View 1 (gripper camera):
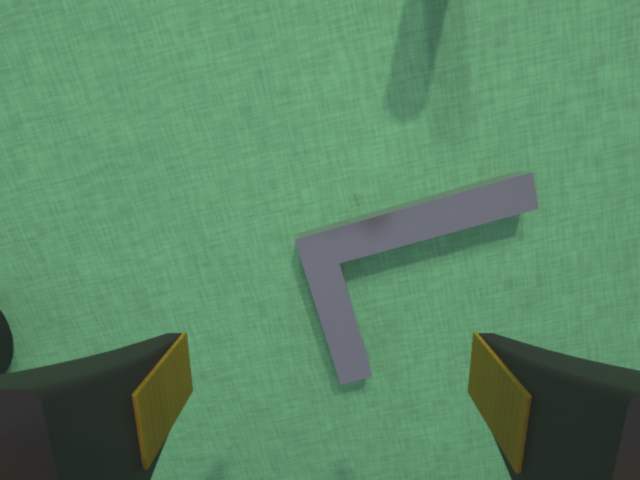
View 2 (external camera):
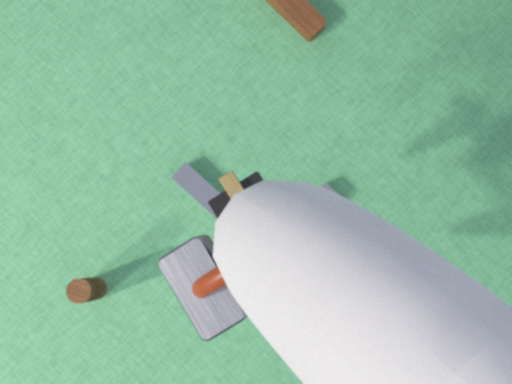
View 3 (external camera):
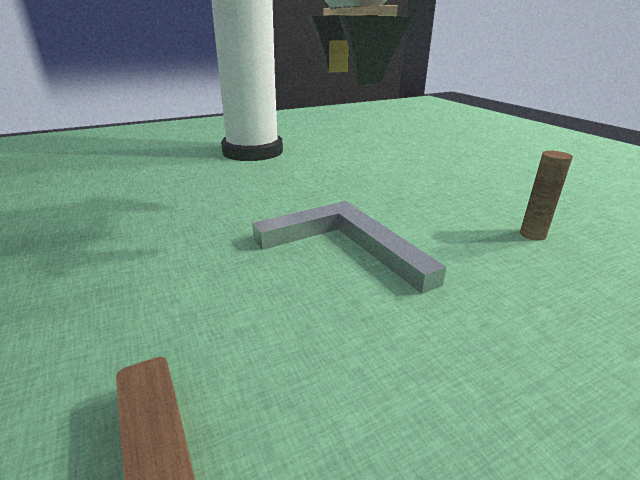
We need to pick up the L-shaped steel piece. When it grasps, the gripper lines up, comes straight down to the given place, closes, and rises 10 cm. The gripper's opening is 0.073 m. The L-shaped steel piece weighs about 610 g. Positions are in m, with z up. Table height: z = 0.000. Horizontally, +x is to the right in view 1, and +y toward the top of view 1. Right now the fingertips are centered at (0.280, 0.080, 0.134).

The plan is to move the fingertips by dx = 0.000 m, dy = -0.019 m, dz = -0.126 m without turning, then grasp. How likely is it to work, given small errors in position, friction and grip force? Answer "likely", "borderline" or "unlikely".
borderline
